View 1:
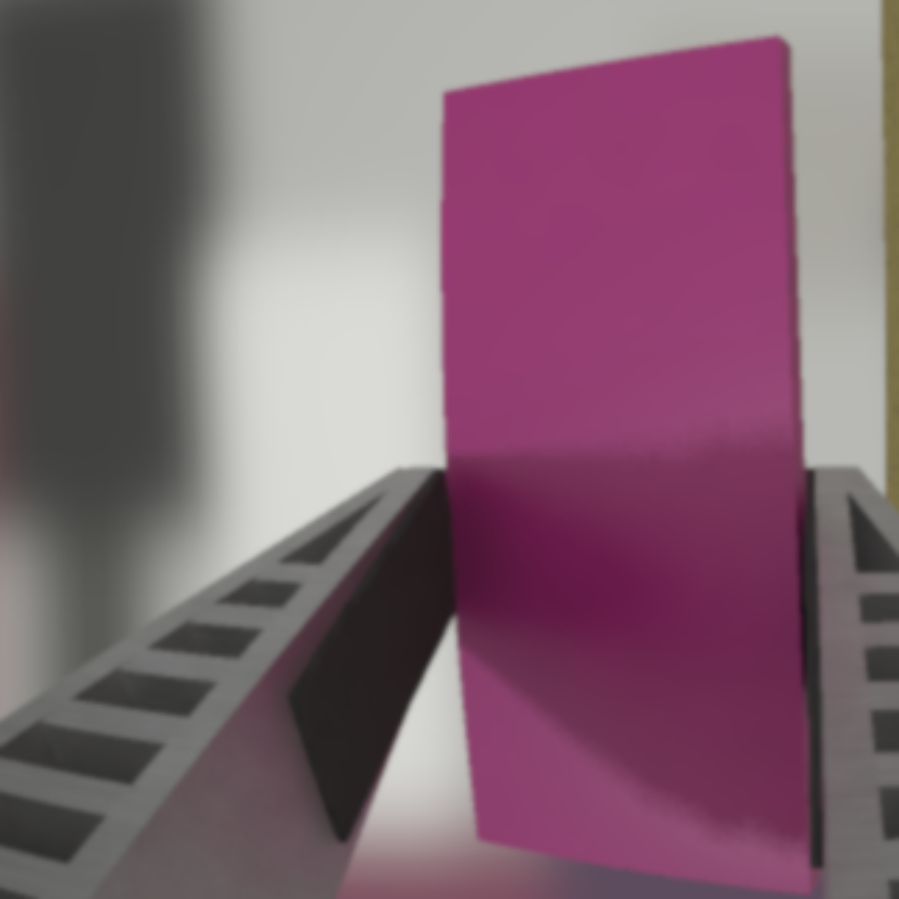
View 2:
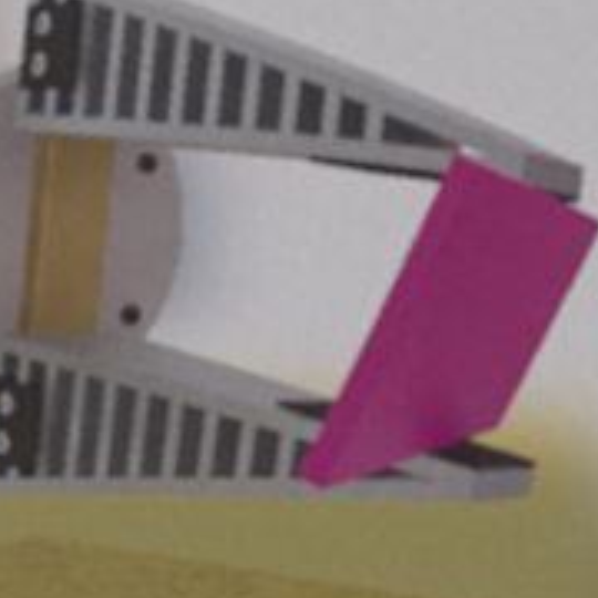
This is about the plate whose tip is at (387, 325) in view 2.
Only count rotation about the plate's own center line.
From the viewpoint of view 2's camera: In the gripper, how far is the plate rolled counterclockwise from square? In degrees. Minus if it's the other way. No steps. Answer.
-18
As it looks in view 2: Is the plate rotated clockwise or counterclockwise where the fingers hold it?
clockwise
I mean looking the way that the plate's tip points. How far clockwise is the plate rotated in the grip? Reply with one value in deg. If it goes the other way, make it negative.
-18
